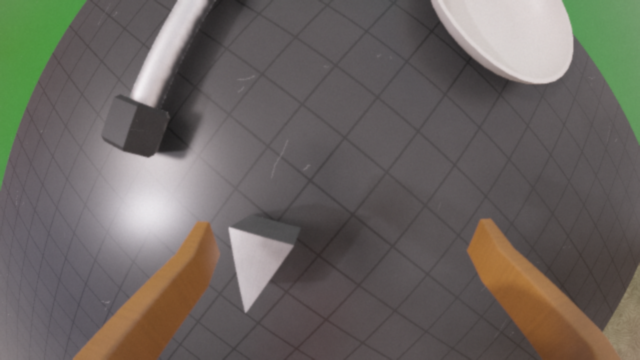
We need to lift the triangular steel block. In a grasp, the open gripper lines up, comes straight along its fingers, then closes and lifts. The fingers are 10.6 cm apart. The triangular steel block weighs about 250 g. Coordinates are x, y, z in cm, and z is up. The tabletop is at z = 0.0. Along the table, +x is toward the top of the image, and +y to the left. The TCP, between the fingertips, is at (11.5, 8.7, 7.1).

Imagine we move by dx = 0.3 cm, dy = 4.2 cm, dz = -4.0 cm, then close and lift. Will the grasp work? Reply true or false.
true

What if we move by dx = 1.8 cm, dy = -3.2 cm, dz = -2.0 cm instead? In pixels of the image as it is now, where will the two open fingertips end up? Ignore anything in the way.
(298, 190) and (506, 188)

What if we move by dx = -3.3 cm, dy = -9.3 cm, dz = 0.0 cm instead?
(437, 310) and (586, 275)

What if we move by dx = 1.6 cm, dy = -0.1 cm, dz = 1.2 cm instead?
(202, 203) and (492, 201)

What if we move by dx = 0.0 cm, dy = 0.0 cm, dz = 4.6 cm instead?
(150, 280) and (548, 269)

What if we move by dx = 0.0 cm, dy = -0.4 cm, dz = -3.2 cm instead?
(245, 224) and (450, 222)

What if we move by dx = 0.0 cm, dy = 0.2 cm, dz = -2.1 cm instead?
(227, 228) and (448, 227)
